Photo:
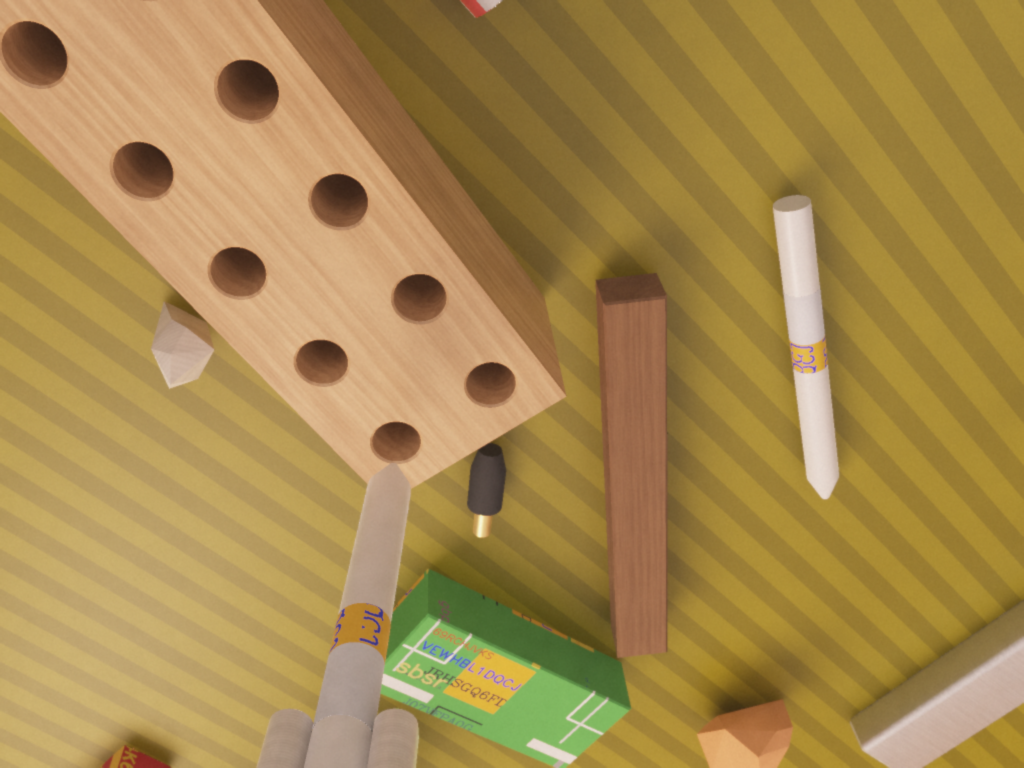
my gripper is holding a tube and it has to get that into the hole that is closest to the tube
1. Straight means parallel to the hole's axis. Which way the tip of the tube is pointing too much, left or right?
It points too much to the right.

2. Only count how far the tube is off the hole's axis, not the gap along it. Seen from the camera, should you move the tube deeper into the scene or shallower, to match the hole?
Deeper

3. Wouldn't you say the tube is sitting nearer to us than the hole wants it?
Yes

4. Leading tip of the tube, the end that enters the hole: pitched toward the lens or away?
Away

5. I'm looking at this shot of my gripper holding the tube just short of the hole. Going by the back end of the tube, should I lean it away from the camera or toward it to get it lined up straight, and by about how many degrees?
Away from the camera, 3.1°
